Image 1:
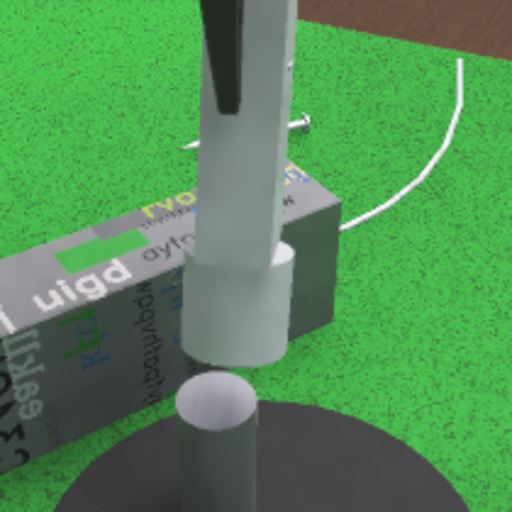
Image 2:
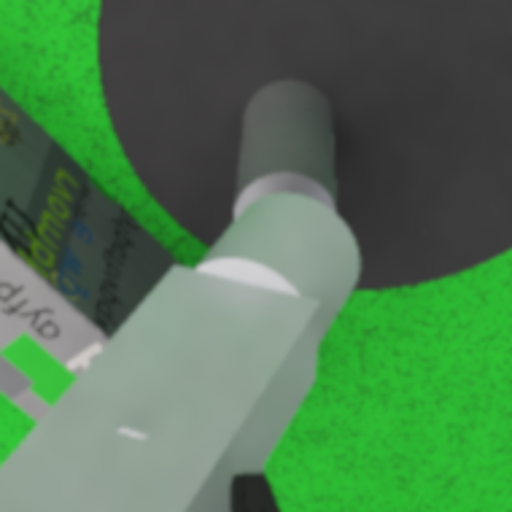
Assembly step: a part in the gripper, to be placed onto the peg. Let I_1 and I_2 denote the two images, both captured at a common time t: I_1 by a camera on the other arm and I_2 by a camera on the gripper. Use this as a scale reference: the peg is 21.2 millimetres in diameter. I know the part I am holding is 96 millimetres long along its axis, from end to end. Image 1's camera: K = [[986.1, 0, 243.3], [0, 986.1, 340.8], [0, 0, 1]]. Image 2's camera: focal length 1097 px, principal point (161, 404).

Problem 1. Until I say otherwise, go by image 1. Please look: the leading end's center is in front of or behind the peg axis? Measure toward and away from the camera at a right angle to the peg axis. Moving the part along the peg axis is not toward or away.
in front
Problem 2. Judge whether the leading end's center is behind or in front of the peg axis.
in front
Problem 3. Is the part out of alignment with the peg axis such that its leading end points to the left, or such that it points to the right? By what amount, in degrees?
4° left
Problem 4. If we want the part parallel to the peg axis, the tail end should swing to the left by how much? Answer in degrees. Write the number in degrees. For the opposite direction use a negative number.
4
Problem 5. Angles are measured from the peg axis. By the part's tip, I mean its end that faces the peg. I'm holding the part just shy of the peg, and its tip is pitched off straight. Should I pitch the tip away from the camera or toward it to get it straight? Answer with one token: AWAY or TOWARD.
AWAY
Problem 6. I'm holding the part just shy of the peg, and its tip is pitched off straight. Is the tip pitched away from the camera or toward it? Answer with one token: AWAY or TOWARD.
TOWARD
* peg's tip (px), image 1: (216, 400)
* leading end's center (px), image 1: (233, 346)
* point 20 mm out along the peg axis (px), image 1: (214, 343)
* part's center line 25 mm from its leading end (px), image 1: (239, 248)
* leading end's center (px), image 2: (295, 253)
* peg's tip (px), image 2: (284, 218)
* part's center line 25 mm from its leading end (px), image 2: (244, 323)
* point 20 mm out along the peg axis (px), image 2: (282, 271)
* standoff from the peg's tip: 21.5 mm
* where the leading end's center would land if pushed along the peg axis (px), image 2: (296, 196)
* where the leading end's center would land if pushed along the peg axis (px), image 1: (234, 407)
